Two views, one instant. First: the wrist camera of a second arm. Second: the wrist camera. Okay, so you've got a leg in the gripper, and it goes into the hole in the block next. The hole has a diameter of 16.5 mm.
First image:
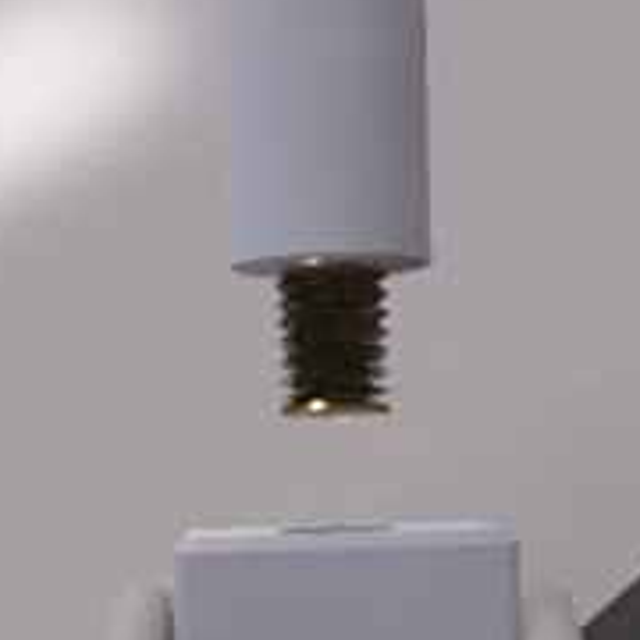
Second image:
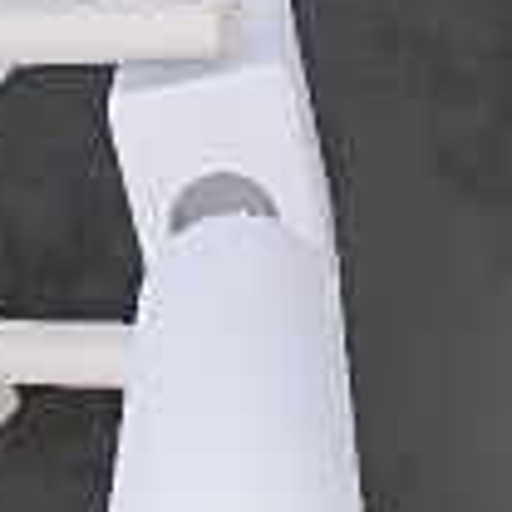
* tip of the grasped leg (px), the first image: (335, 415)
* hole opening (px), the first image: (335, 529)
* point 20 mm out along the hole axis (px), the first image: (330, 379)
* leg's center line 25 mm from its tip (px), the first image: (330, 226)
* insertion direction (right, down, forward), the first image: [0.03, 0.99, 0.11]
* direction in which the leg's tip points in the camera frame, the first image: [0.03, 0.99, 0.11]
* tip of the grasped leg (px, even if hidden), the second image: (240, 261)
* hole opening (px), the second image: (224, 226)
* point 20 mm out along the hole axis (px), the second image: (222, 271)
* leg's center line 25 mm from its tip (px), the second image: (239, 325)
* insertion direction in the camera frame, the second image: [-0.01, -0.47, 0.88]
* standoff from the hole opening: 15.4 mm
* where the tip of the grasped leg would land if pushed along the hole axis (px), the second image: (241, 226)
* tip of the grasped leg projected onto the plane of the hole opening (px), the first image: (338, 528)
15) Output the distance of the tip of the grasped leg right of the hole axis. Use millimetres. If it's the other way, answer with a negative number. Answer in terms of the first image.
0.5
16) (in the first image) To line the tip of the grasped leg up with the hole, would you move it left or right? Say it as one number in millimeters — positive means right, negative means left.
-0.5
